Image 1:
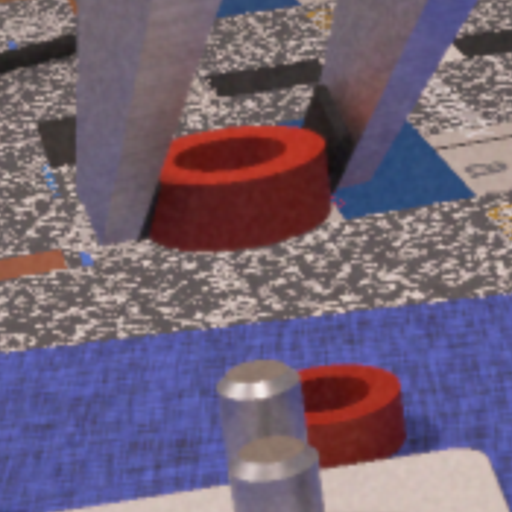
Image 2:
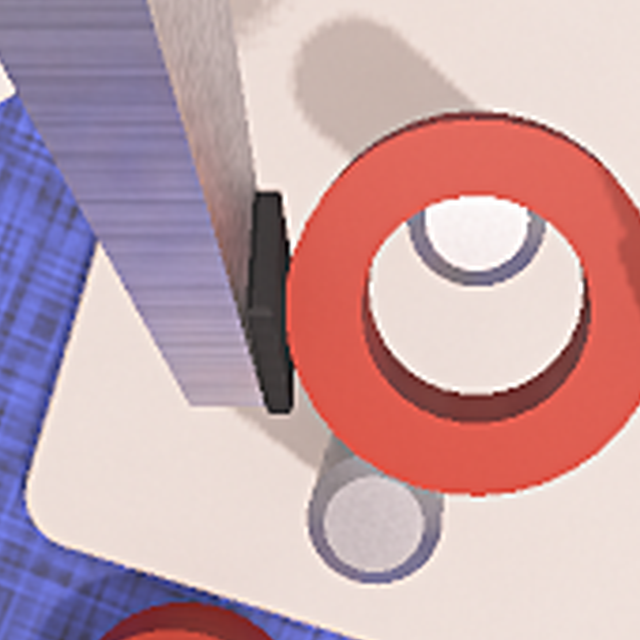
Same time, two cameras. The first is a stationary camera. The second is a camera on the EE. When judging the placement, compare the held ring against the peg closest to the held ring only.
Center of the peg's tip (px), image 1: (271, 449)
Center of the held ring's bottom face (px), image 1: (238, 220)
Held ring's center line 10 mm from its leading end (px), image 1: (230, 159)
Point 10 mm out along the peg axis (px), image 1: (263, 392)
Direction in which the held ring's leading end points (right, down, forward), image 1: [0.08, 0.95, 0.31]
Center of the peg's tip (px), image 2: (477, 219)
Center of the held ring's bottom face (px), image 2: (476, 289)
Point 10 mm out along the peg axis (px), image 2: (477, 232)
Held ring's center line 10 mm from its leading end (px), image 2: (476, 309)
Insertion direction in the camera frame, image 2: [-0.01, -0.20, 0.98]
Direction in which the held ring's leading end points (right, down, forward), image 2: [-0.01, -0.20, 0.98]
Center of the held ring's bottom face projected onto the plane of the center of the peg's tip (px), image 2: (476, 230)
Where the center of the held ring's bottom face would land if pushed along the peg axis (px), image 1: (269, 447)

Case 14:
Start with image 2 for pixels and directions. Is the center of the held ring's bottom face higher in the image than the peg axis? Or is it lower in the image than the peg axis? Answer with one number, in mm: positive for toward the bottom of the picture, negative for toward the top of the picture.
1

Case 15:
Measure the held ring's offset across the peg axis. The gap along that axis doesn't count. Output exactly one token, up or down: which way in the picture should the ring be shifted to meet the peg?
up

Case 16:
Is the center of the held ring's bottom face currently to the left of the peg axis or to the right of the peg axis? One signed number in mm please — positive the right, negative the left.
0
